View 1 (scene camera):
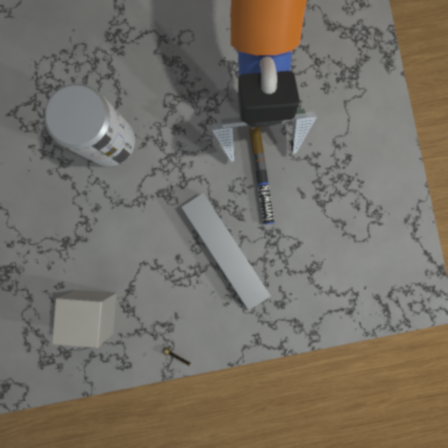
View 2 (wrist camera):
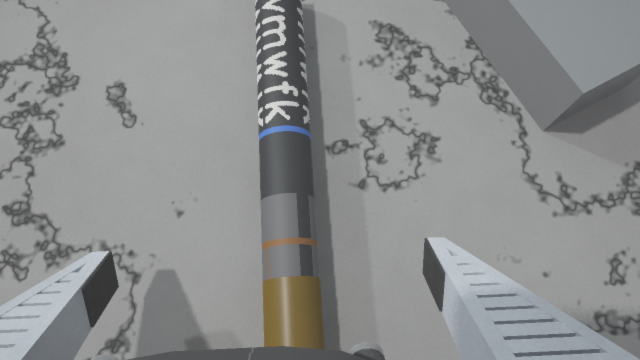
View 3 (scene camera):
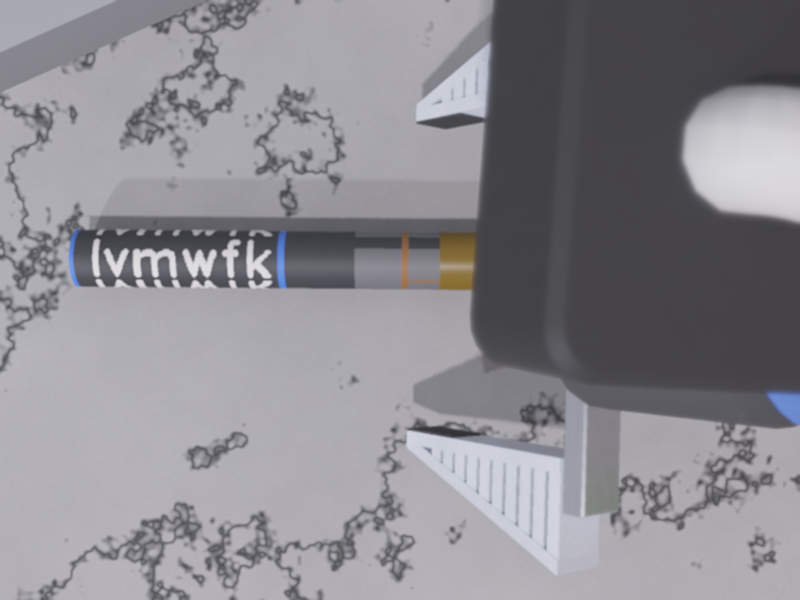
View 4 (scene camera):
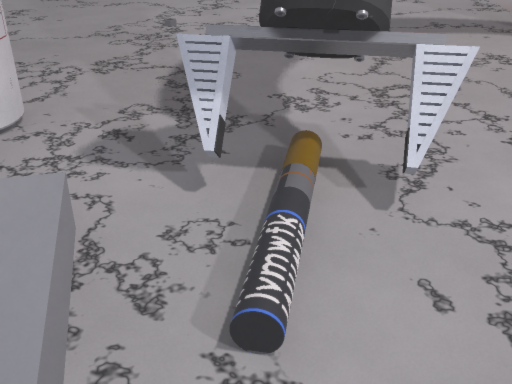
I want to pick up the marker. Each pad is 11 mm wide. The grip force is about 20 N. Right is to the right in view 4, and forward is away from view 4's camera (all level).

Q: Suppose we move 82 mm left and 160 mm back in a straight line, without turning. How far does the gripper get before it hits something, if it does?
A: About 85 mm
